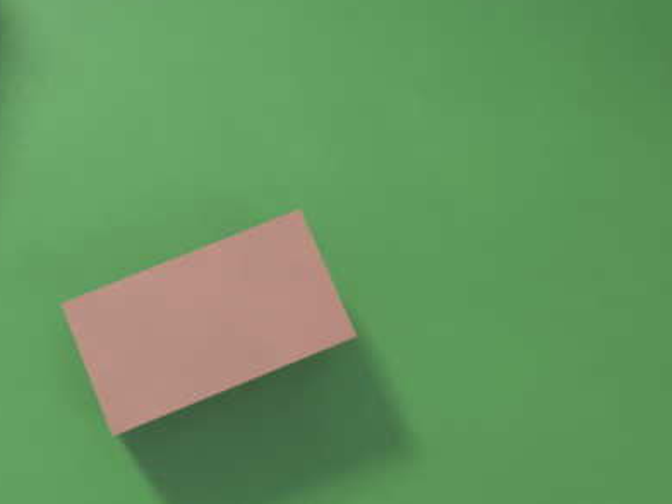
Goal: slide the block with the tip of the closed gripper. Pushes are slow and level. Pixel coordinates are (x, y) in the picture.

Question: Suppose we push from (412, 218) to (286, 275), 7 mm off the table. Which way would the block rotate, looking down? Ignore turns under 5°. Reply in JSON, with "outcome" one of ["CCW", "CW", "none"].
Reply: {"outcome": "none"}
